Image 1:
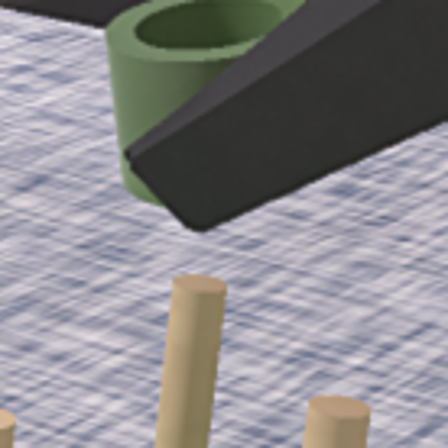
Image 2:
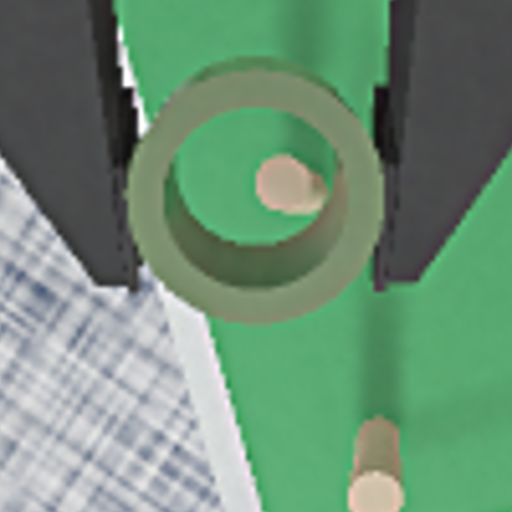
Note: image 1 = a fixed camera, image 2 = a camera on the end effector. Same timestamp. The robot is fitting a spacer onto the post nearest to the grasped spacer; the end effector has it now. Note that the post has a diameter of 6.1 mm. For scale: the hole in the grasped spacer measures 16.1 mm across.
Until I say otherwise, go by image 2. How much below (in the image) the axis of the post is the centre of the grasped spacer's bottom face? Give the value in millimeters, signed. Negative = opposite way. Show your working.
Leading end at (255, 166), post at (282, 183)
Gap along the axis ≈ 13.0 mm
Pushed straight on, it lands at (268, 172)
Its miss has a component of 11.2 px toward the top of the picture
Scale that way ≈ 8.97 px/mm
Offset = 11.2 / 8.97 = 1.2 mm
So: -1.2

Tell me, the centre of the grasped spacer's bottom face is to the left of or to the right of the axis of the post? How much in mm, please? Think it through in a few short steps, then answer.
Leading end at (255, 166), post at (282, 183)
Gap along the axis ≈ 13.0 mm
Pushed straight on, it lands at (268, 172)
Its miss has a component of 14.3 px to the left
Scale that way ≈ 8.92 px/mm
Offset = 14.3 / 8.92 = 1.6 mm
So: 1.6 mm left

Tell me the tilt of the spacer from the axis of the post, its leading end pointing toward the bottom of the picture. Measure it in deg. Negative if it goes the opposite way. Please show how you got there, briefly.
Leading end at (255, 166)
10 mm back along its center line: (255, 184)
If it were straight, that would be at (243, 161)
The difference has a component of 22.1 px toward the bottom of the picture
At about 10.78 px/mm, that's 22.1 / 10.78 = 2.1 mm
Its back end leans asin(2.1 / 10) = 12° that way, so its leading end points toward the top of the picture
So: -12

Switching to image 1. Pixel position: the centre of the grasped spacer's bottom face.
(222, 171)

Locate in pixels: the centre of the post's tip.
(200, 283)

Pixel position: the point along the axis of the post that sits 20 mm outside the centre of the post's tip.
(219, 114)

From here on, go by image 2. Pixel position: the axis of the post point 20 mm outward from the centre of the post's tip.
(264, 176)

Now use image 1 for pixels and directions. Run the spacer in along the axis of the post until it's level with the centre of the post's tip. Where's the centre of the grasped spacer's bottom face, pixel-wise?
(210, 279)
